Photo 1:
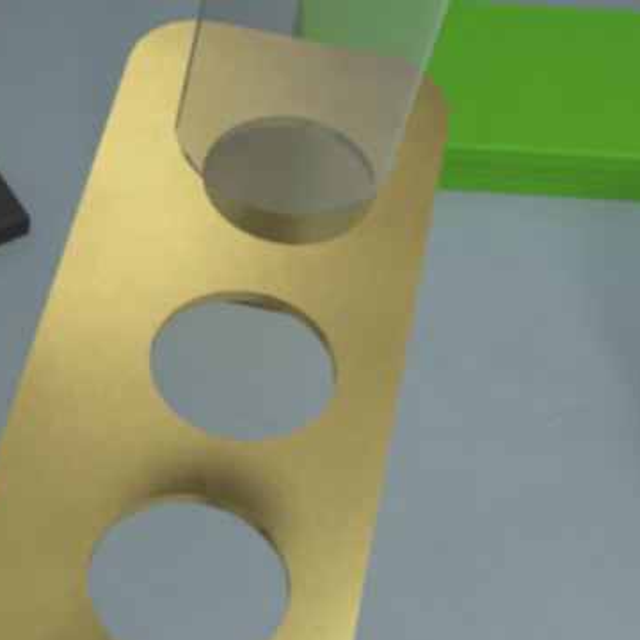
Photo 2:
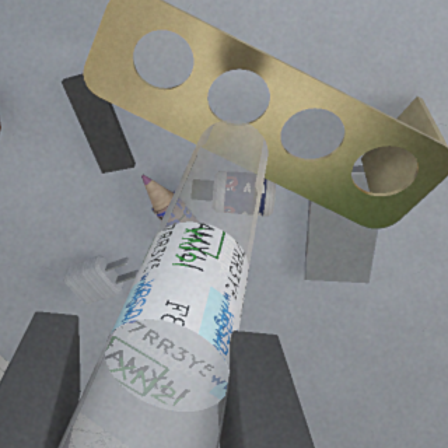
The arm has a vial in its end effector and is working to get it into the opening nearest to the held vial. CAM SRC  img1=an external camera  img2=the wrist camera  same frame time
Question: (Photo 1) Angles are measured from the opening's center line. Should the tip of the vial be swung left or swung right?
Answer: It should be swung right.
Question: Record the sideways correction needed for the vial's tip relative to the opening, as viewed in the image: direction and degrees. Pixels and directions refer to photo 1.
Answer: Right, 3.4°
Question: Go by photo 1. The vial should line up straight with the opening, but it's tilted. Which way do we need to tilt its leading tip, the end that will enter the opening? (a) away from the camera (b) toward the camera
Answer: a
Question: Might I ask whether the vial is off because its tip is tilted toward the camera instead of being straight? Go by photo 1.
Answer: Yes
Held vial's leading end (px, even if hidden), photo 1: [280, 147]
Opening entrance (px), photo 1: [242, 363]
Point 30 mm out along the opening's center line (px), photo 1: [276, 204]
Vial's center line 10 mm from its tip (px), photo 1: [302, 72]
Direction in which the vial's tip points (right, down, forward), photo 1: [-0.10, 0.59, 0.80]
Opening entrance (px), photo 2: [238, 98]
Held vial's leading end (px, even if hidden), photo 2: [231, 151]
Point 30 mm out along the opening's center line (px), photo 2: [233, 136]
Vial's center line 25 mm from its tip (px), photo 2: [220, 187]
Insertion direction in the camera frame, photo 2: [0.22, -0.59, 0.78]
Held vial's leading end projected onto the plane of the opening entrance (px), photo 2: [238, 100]
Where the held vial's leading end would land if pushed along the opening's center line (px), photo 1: [236, 364]
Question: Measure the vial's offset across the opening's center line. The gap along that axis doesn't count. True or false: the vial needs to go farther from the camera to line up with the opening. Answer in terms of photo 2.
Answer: False
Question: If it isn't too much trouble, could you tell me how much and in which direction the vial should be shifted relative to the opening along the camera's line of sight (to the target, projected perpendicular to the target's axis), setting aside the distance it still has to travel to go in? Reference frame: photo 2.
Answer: 0.9 mm toward the camera
